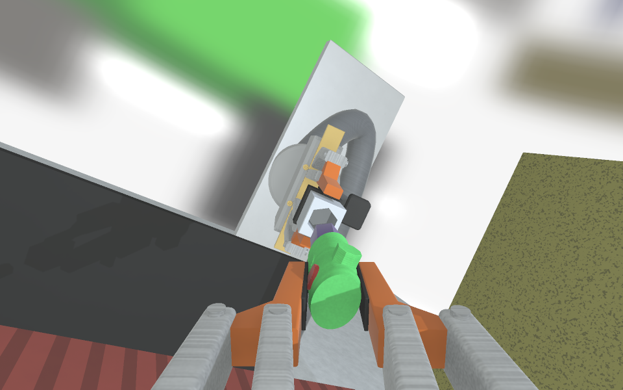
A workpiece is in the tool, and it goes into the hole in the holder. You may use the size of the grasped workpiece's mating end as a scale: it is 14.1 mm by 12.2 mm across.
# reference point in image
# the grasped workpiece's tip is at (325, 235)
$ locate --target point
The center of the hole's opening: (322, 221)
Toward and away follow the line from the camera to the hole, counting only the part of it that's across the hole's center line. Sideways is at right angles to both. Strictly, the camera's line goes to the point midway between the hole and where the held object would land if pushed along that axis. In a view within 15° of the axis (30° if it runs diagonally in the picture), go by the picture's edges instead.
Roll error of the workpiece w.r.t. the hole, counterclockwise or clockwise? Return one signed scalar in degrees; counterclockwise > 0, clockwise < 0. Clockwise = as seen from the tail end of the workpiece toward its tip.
1
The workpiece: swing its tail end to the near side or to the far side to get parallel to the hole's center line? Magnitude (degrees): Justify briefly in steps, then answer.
Tip at (325, 235)
50 mm back along its center line: (333, 289)
If it were straight, that would be at (343, 279)
The difference has a component of 5.6 px to the far side
At about 2.9 px/mm, that's 5.6 / 2.9 = 1.9 mm
Its tail end leans asin(1.9 / 50) = 2° that way, so its tip points to the near side
So: near side, 2°
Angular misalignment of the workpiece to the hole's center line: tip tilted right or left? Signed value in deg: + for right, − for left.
5
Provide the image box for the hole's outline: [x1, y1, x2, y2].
[308, 208, 336, 235]
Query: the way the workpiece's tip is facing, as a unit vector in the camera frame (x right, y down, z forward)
[-0.02, -0.23, 0.97]
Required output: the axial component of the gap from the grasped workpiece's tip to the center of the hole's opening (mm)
26.6 mm
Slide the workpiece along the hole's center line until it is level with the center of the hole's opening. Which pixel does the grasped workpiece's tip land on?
(319, 222)
